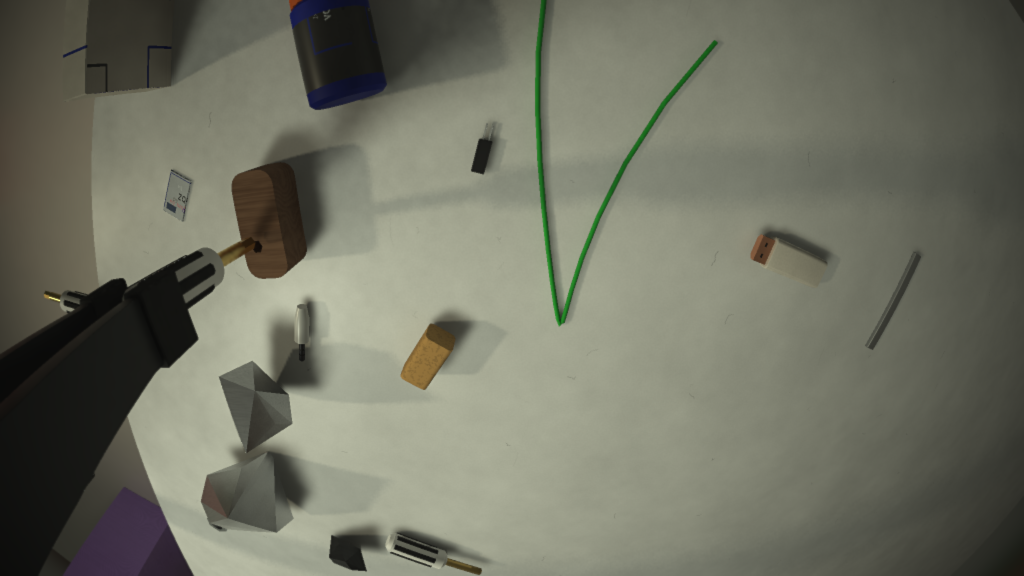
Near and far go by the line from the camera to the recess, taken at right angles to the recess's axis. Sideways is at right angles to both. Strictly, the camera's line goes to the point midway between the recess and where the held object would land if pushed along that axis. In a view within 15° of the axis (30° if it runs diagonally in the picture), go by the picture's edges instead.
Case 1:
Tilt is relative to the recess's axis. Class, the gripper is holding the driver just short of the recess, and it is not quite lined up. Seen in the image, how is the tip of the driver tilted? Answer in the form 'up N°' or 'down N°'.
down 2°
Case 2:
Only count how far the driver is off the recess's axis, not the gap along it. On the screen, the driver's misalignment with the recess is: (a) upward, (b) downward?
(a) upward
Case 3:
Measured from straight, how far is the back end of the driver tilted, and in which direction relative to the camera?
3°, toward the camera
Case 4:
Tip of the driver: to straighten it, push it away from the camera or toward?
Toward
